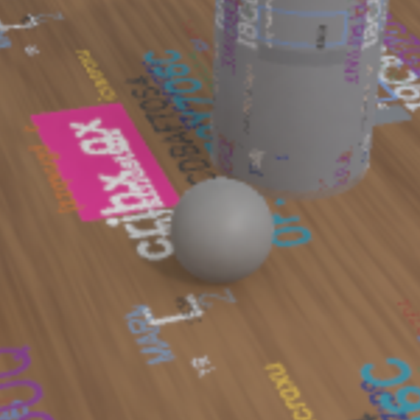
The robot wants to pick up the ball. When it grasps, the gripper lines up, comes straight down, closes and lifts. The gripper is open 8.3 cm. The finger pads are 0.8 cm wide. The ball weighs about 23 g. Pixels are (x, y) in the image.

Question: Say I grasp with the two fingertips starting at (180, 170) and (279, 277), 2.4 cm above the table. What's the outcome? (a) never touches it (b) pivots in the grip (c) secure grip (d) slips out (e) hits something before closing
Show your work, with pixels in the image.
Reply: Way in: clear.
The fingers overlap it by 1.8 cm from their tips.
Width at the pads: 3.9 cm
Once gripped, the pads press on it about 10° from head-on.
Weight: about 23 g
Center of mass: (221, 230), 0.3 cm horizontally from the middle of where it's gripped
The pads can hold that.
Answer: c
